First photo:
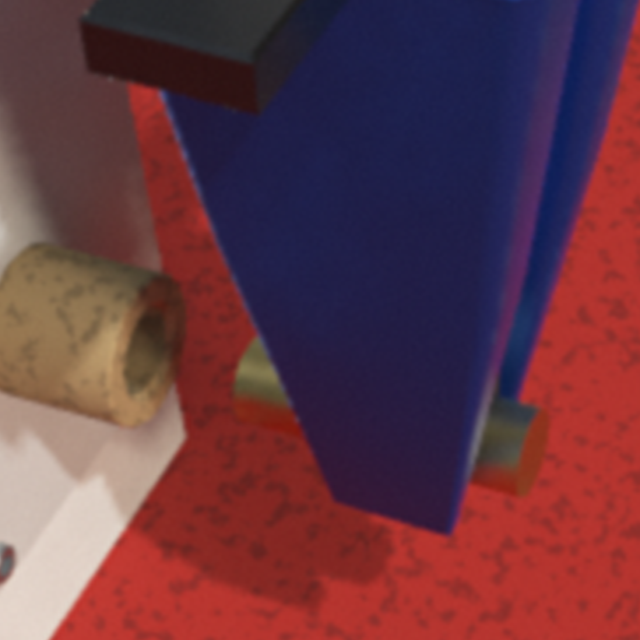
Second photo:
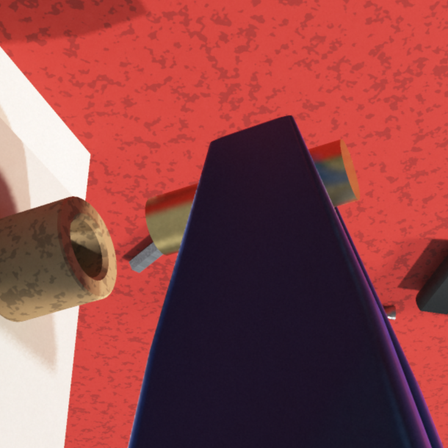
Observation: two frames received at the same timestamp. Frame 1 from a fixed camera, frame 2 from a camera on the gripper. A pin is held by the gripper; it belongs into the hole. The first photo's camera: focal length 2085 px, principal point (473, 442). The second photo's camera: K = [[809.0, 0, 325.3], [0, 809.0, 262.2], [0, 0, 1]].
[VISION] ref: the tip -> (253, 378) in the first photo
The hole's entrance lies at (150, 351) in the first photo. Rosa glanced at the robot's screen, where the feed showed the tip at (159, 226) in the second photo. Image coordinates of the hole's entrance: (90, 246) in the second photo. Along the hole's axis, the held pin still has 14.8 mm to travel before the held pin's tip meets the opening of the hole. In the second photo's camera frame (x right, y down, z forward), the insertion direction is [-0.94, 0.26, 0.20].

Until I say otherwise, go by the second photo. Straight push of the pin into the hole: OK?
Yes. It's lined up and straight, so guide it straight in.

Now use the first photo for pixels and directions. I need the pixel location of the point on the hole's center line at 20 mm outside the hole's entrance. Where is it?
(291, 389)

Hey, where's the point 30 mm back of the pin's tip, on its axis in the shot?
(474, 437)

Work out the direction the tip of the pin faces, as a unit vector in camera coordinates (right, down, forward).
[-0.93, -0.25, 0.28]

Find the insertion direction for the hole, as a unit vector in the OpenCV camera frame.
[-0.93, -0.25, 0.28]

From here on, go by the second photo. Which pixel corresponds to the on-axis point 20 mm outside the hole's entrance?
(185, 218)

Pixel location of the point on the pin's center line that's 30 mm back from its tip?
(310, 181)

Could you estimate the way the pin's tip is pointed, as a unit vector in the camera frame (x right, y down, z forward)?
[-0.94, 0.26, 0.20]

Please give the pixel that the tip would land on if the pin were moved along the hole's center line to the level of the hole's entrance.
(90, 247)

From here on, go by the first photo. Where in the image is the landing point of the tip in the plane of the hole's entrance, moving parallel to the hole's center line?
(149, 351)

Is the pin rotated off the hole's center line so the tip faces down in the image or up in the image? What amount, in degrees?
0.0 degrees
